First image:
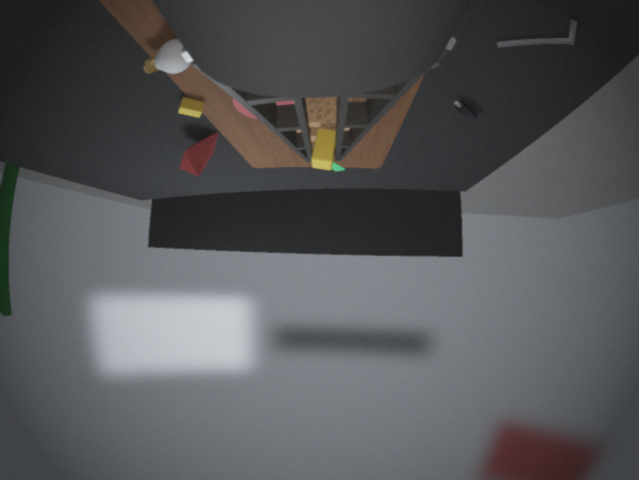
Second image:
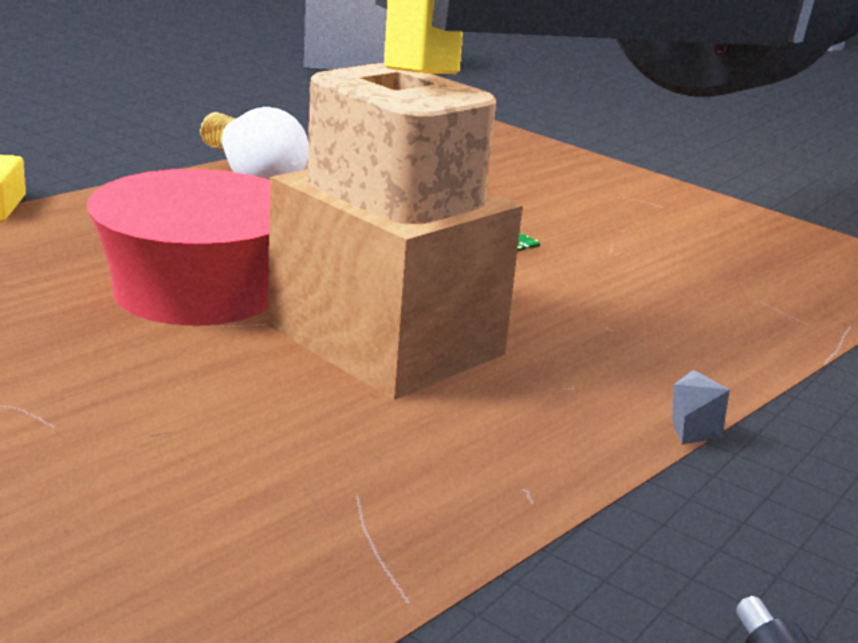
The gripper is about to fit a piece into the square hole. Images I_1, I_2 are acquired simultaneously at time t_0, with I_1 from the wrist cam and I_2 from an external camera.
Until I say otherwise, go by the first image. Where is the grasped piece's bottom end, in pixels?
[327, 134]
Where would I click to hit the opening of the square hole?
[319, 131]
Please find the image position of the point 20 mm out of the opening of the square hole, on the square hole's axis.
[318, 154]
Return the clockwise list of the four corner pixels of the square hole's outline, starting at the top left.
[309, 126], [329, 127], [329, 136], [310, 135]
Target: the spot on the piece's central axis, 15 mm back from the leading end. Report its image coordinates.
[324, 150]
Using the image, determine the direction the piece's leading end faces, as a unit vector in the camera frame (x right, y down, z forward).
[0.16, -0.97, 0.19]
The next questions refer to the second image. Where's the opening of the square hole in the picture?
[397, 80]
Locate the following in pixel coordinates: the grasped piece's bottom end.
[421, 71]
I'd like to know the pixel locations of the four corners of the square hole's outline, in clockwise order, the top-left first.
[356, 77], [398, 71], [437, 84], [395, 91]
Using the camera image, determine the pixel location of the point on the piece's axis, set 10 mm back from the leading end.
[424, 32]
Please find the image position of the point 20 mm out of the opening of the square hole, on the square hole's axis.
[402, 5]
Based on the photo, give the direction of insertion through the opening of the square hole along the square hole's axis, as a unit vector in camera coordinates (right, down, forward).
[-0.08, 0.90, 0.43]
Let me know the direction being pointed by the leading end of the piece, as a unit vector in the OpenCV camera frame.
[-0.08, 0.96, 0.26]
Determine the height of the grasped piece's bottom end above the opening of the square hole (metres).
0.0037
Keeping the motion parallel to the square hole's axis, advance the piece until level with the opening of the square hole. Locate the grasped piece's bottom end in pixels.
[420, 85]
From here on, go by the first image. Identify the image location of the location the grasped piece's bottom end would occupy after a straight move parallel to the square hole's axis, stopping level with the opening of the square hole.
[327, 130]
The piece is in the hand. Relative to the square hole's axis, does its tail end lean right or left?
left
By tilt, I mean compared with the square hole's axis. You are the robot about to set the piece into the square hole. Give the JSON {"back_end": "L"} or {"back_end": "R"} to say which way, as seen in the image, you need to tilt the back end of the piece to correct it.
{"back_end": "R"}
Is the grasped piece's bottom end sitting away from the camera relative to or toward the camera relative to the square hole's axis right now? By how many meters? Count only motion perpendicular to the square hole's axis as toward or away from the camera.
0.0029 m toward
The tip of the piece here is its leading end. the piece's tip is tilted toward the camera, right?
no
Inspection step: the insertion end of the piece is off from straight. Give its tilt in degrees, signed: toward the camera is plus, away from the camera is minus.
-7.1°
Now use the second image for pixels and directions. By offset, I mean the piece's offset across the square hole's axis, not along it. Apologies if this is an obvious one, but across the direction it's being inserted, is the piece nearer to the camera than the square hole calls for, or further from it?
nearer
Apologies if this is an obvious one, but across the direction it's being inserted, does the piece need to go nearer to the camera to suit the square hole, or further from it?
further
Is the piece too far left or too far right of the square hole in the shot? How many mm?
Right, 6.3 mm
